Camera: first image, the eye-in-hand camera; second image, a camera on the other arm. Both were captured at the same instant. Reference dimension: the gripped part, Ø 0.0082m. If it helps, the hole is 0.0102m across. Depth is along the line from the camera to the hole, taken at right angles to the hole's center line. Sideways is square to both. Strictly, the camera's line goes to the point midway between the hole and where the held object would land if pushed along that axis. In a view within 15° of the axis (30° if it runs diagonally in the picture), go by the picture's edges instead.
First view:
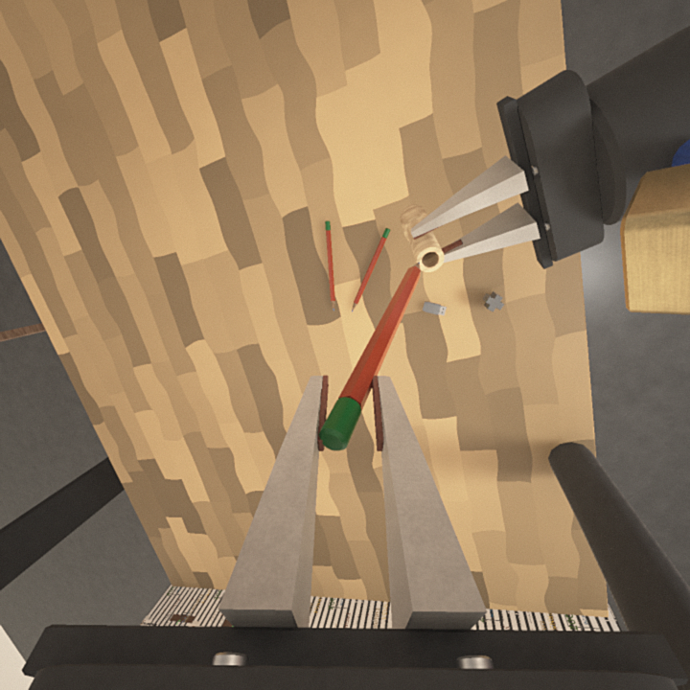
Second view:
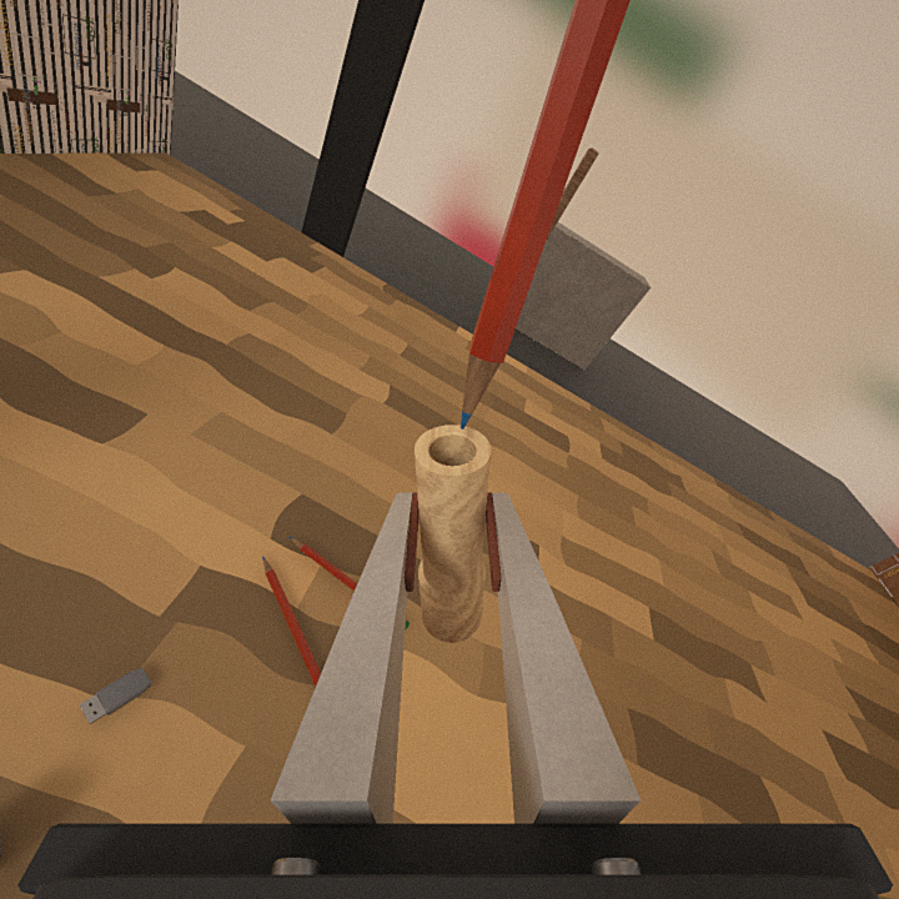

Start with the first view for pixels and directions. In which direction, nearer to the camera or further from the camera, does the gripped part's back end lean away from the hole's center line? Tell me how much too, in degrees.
15 degrees nearer

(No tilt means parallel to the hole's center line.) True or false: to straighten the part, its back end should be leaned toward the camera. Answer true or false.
false

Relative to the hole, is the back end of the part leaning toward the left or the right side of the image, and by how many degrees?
Toward the left side, 14 degrees

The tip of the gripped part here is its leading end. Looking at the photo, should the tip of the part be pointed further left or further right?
It should be pointed further left.

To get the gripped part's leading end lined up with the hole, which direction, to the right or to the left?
Right

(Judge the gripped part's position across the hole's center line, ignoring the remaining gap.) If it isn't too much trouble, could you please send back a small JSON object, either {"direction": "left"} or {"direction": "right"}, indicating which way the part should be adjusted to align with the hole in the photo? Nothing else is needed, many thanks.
{"direction": "right"}
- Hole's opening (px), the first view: (430, 260)
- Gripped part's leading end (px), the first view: (418, 262)
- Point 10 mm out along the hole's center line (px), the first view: (433, 267)
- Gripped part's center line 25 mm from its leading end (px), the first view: (411, 277)
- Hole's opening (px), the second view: (452, 448)
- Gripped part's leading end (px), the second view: (462, 428)
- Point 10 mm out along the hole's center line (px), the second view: (452, 410)
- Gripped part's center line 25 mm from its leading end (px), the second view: (497, 319)
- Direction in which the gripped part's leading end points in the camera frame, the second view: [-0.27, 0.85, 0.46]
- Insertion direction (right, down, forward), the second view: [0.00, 0.75, 0.66]
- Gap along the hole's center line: 0.3 mm
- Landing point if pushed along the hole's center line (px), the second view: (461, 429)
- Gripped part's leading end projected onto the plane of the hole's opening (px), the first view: (418, 262)

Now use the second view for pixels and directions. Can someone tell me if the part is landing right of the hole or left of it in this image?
It's landing right of it.

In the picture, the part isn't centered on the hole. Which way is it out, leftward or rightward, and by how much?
Rightward, 2.0 mm
